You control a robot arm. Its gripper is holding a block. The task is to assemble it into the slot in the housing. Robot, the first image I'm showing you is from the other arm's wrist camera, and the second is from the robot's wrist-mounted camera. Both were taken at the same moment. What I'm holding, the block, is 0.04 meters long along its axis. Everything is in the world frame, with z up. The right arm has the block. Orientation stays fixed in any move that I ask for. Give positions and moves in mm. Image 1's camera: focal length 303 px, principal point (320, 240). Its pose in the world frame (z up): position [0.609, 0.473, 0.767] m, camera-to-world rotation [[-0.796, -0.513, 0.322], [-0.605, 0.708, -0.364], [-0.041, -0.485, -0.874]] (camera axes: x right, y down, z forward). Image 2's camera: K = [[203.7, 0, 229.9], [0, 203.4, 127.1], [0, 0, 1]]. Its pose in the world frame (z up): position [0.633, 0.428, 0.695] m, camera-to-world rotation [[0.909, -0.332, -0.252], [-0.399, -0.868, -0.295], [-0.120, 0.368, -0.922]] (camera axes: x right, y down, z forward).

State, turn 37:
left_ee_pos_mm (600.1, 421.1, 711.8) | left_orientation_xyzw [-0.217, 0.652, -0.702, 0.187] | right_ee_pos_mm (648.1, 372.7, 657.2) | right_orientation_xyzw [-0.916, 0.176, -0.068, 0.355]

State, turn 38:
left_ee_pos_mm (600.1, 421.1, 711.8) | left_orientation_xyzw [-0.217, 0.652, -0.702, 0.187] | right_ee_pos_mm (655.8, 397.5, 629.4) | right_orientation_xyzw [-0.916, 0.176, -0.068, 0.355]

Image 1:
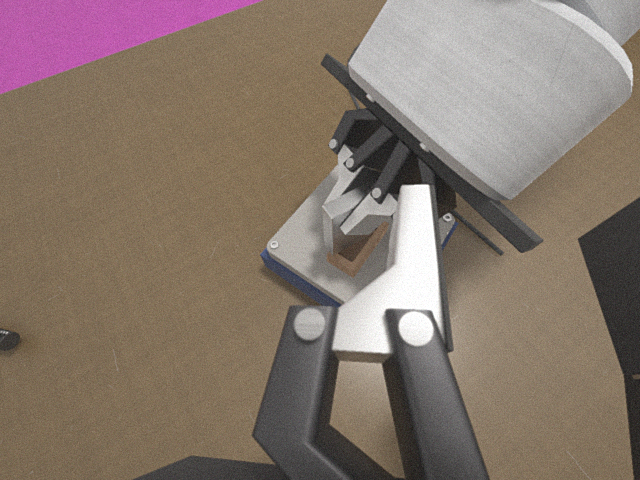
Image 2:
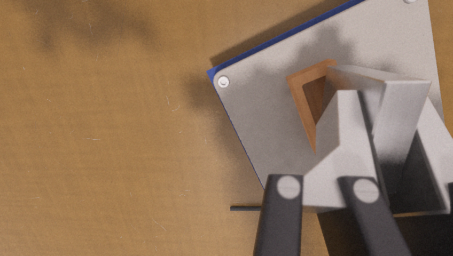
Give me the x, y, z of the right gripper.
(655.8, 397.5, 629.4)

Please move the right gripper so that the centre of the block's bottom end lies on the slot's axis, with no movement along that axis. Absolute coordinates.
(651.9, 393.1, 629.4)

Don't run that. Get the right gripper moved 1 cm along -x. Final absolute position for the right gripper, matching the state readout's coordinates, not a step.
(645.8, 397.5, 629.4)
